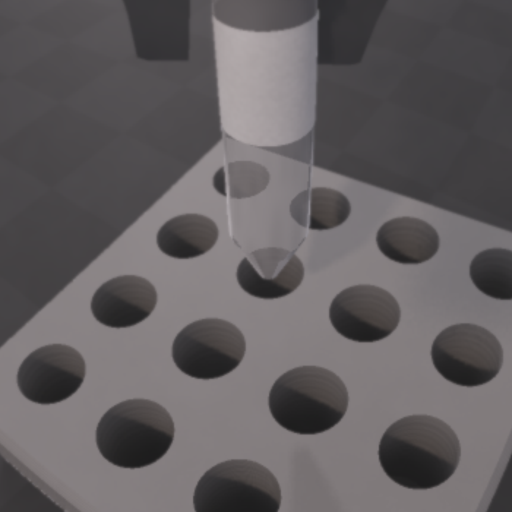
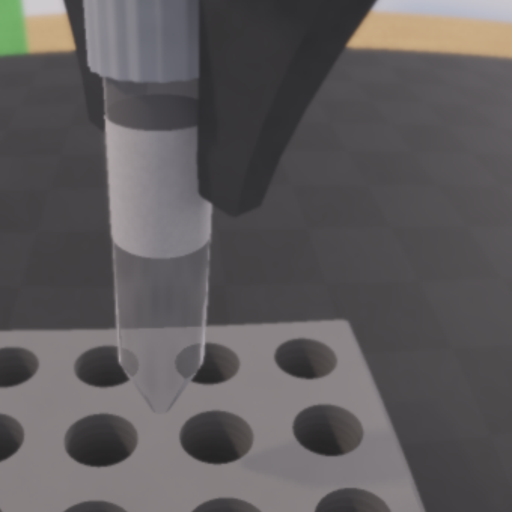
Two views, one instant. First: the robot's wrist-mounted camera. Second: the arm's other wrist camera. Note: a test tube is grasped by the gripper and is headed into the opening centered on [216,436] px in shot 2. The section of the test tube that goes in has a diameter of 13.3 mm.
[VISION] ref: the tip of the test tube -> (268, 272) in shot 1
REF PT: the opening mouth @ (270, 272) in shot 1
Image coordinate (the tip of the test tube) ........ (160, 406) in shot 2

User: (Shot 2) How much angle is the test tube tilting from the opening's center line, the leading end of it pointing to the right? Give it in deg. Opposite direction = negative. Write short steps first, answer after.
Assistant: Leading end at (160, 406)
50 mm back along its center line: (159, 121)
If it were straight, that would be at (153, 115)
The difference has a component of 6.8 px to the right
At about 7.96 px/mm, that's 6.8 / 7.96 = 0.9 mm
Its tail end leans asin(0.9 / 50) = 1° that way, so its leading end points to the left
Final answer: -1
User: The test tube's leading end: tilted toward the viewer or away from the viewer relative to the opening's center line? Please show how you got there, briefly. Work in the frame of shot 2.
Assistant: Leading end at (160, 406)
50 mm back along its center line: (159, 121)
If it were straight, that would be at (153, 115)
The difference has a component of 6.1 px toward the viewer
At about 2.45 px/mm, that's 6.1 / 2.45 = 2.5 mm
Its tail end leans asin(2.5 / 50) = 3° that way, so its leading end points away from the viewer
Final answer: Away
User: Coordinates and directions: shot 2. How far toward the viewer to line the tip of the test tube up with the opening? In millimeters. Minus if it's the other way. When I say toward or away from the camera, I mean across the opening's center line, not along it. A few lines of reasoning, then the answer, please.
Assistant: Shot 2: leading end at (160, 406), opening at (216, 436)
Shot 1: leading end at (268, 272), opening at (270, 272)
Let g be the gap along the axis, d the offset away from shot 2's camera, and s the offset to the right in shot 2
s ≈ -10.3 mm
In shot 2 it looks 4.3 mm out along the axis: 0.69 g + 0.72 d + 0.04 s = 4.3
In shot 1 it looks -0.3 mm across the axis (right is positive): -0.77 d + 0.64 s = -0.3
Solving: g = 15.4 mm, d = -8.2 mm
Final answer: -8.2
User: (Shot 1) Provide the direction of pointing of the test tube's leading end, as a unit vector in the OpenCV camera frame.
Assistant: [0.10, 0.79, 0.60]
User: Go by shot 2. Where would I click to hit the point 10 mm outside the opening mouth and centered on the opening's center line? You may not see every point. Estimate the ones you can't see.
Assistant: (219, 399)
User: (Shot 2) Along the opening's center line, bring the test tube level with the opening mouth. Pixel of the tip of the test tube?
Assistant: (160, 466)
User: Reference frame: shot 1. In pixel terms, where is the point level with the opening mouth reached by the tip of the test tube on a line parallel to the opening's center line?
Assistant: (271, 322)
